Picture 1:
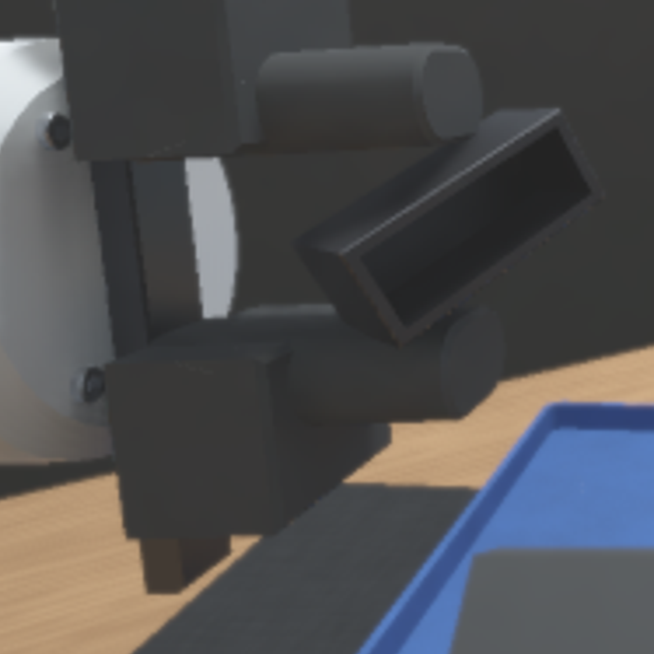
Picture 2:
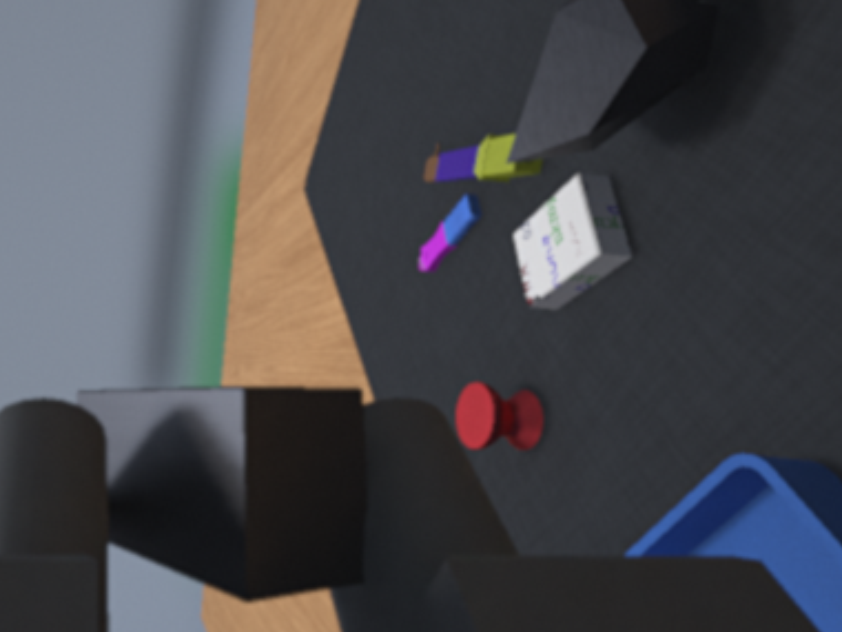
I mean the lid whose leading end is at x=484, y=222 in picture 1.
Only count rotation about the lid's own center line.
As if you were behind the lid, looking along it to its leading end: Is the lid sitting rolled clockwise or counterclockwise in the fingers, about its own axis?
Clockwise

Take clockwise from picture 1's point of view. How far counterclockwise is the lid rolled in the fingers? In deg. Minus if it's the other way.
+26

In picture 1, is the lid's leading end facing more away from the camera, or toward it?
Toward

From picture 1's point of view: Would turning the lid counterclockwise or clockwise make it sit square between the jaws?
Clockwise
